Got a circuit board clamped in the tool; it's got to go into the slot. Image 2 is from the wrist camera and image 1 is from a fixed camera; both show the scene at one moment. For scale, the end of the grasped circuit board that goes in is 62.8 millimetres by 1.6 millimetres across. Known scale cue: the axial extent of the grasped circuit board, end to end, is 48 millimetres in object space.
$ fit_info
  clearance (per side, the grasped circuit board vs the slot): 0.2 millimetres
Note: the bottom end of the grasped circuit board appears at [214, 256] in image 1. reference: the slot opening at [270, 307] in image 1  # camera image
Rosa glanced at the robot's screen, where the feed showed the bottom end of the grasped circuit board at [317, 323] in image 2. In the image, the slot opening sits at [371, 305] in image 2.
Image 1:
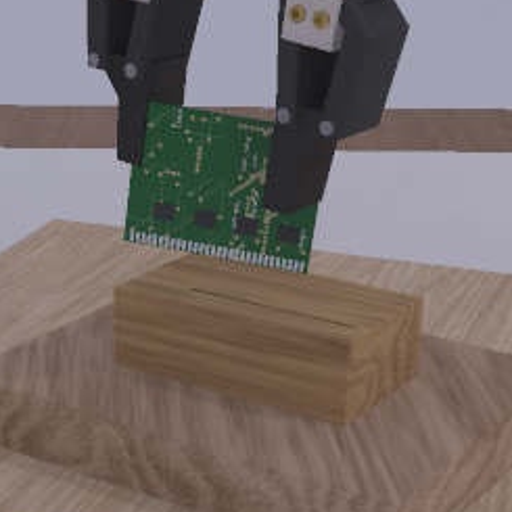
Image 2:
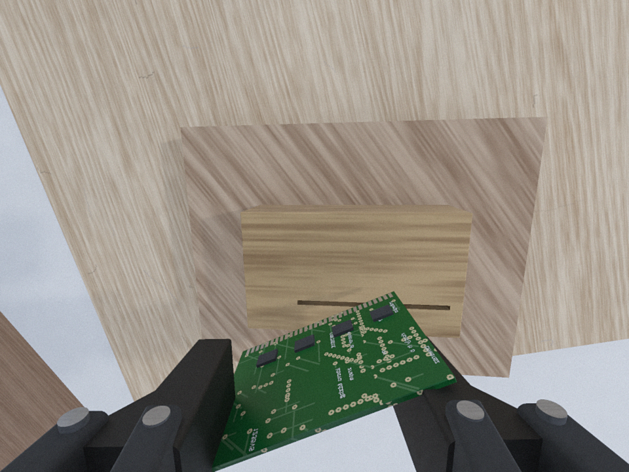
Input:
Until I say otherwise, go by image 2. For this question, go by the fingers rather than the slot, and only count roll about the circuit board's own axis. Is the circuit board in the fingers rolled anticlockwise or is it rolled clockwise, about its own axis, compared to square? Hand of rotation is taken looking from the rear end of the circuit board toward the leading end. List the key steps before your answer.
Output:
Across its leading end, its midline runs from [246, 351] to [391, 293]
Square in the fingers, that would run from [238, 324] to [396, 322]
So it's rolled about 23° anticlockwise
So: anticlockwise
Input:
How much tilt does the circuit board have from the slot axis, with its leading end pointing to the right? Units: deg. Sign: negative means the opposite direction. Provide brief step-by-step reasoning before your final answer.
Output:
Leading end at [317, 323]
30 mm back along its center line: [320, 374]
If it were straight, that would be at [307, 375]
The difference has a component of 12.4 px to the right
At about 3.5 px/mm, that's 12.4 / 3.5 = 3.5 mm
Its rear end leans asin(3.5 / 30) = 7° that way, so its leading end points to the left
So: -7
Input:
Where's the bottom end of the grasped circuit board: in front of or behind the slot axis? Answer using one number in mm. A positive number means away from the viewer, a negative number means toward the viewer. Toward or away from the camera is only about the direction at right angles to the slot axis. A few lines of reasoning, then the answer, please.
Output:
Image 2: leading end at [317, 323], slot at [371, 305]
Image 1: leading end at [214, 256], slot at [270, 307]
Let g be the gap along the axis, d the offset away from image 2's camera, and s the offset to the right in image 2
s ≈ -21.5 mm
In image 2 it looks 3.8 mm out along the axis: 0.43 g + 0.89 d + 0.17 s = 3.8
In image 1 it looks 16.5 mm out along the axis: 0.94 g - 0.29 d - 0.17 s = 16.5
Solving: g = 14.1 mm, d = 1.5 mm
So: 1.5
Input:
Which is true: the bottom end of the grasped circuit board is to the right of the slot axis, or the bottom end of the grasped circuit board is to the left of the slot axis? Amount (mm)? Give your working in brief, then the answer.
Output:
Leading end at [317, 323], slot at [371, 305]
Gap along the axis ≈ 14.1 mm
Pushed straight in, it lands at [320, 306]
Its miss has a component of 50.8 px to the left
Scale that way ≈ 2.37 px/mm
Offset = 50.8 / 2.37 = 21.4 mm
So: left, 21.4 mm
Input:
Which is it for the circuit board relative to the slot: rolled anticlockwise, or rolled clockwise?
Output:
anticlockwise
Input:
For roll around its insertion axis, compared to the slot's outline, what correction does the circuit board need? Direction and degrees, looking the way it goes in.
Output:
Clockwise 23°
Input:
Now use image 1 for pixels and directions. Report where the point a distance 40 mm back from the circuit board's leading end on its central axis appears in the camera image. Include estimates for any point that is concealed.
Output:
[230, 140]
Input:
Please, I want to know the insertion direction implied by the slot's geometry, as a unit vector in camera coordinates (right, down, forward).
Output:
[0.00, 0.92, 0.40]
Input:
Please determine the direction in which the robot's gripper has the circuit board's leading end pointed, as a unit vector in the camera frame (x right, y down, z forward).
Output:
[-0.11, 0.89, 0.45]
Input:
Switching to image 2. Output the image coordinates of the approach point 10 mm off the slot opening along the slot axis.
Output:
[373, 316]
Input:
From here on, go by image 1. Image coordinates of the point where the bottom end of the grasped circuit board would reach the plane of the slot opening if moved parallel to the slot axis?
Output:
[213, 296]
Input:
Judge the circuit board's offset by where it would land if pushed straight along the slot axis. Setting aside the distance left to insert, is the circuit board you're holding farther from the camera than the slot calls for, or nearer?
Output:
Farther
